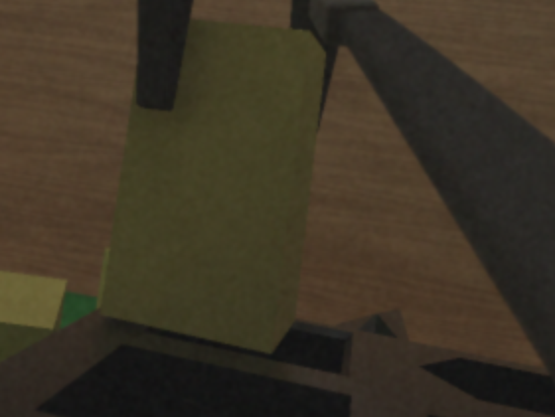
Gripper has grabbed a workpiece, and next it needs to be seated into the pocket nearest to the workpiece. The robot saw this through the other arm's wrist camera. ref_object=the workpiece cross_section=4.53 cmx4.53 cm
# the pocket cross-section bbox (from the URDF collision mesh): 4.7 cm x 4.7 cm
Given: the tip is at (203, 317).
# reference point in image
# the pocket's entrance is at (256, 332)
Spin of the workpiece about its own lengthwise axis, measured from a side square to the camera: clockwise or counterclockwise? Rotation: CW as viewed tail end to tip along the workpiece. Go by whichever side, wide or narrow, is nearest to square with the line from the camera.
Clockwise
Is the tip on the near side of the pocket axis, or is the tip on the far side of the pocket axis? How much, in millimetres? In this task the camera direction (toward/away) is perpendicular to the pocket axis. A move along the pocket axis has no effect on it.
Can't tell exactly from this view: probably between 3.0 mm to the near side and 8.0 mm to the far side. A closer look or another angle would help.
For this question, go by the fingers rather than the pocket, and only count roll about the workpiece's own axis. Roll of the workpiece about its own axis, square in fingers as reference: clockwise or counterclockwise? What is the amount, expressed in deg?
31° counterclockwise
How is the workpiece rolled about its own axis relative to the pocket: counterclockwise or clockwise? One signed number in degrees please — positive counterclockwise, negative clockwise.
-2
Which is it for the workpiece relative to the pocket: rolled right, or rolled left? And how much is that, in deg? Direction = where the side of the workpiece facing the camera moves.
2° left
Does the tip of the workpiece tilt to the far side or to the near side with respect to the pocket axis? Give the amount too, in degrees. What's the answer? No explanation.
0°
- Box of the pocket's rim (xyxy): [152, 301, 346, 372]
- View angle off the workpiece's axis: 78°
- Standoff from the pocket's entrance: 1.1 mm
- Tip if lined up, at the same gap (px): (256, 328)
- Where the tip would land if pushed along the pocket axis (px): (203, 321)
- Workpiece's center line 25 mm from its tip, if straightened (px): (215, 226)
